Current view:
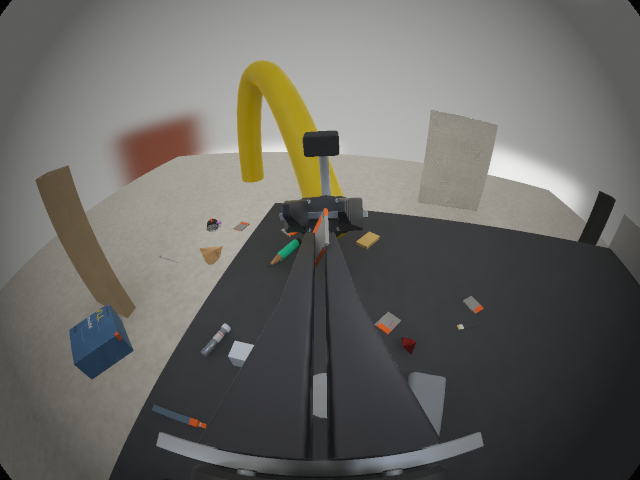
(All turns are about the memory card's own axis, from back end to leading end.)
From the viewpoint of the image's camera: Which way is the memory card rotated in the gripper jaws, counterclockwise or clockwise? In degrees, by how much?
Clockwise, 22°
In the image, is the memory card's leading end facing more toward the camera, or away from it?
Away
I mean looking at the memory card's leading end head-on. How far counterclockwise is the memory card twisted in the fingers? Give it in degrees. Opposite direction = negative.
22
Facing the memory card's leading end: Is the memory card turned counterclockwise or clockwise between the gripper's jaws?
Counterclockwise
